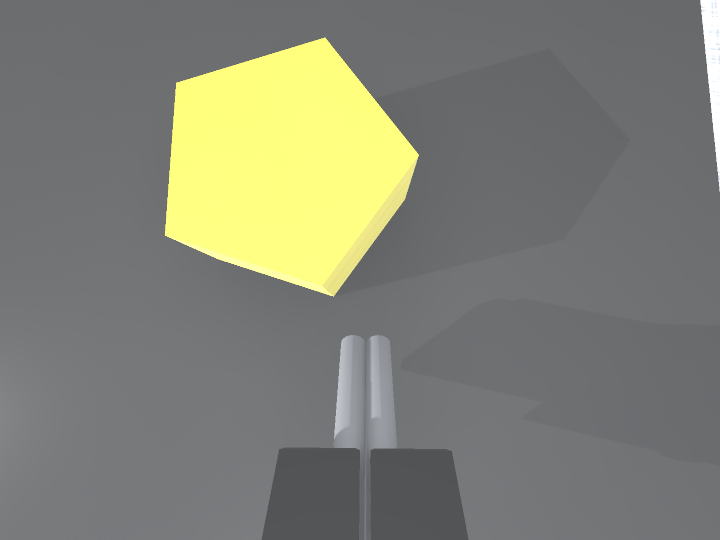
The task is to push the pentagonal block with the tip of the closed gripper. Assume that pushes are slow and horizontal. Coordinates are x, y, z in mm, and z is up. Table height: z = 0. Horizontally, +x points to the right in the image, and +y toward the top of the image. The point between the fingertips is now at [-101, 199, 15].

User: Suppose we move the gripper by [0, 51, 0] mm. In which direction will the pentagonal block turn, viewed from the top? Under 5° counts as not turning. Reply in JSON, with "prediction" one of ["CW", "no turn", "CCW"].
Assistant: {"prediction": "CCW"}
